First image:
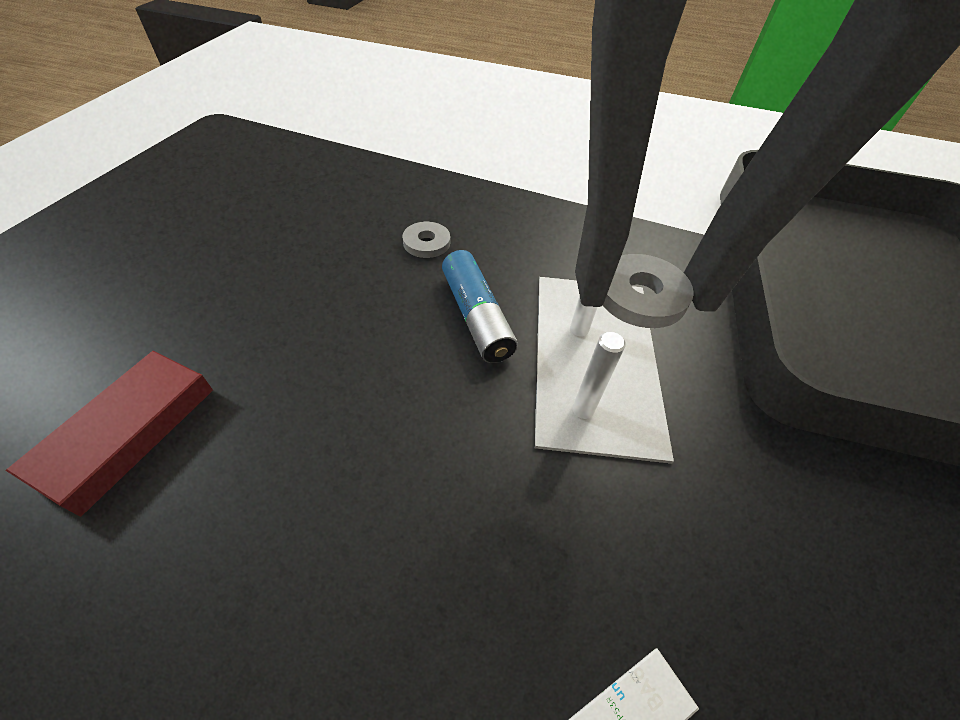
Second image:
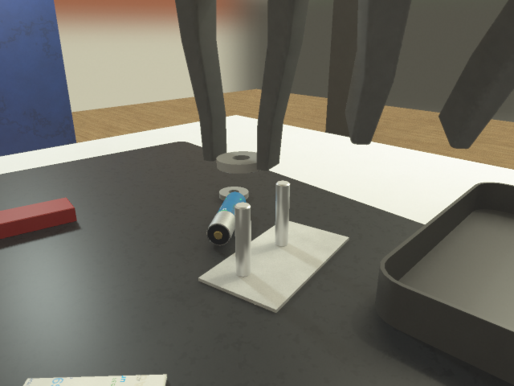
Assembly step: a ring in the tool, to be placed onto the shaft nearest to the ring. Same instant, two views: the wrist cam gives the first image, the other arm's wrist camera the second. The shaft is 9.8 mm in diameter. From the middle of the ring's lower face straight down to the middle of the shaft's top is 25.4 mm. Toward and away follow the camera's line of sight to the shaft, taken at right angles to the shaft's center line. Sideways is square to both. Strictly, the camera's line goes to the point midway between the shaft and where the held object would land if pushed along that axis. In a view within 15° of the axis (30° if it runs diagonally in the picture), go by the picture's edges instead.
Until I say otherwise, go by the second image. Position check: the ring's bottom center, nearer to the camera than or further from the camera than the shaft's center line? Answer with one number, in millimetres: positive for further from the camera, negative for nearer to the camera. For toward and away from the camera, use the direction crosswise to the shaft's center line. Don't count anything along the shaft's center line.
-3.3
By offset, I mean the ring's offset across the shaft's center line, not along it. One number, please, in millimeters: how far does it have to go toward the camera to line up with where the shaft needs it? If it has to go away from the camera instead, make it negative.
-3.3 mm
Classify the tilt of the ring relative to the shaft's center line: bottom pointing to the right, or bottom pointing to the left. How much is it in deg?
Right, 1°
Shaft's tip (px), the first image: (612, 340)
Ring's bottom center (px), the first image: (641, 295)
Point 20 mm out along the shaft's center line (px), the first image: (629, 301)
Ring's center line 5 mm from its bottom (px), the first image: (646, 283)
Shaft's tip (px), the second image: (242, 204)
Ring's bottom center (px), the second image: (241, 166)
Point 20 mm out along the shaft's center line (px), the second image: (242, 173)
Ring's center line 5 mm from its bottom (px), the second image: (241, 158)
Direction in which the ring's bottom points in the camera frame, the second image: [0.01, 0.94, 0.35]
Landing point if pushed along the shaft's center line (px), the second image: (241, 207)
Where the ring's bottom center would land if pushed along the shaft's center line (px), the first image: (617, 347)
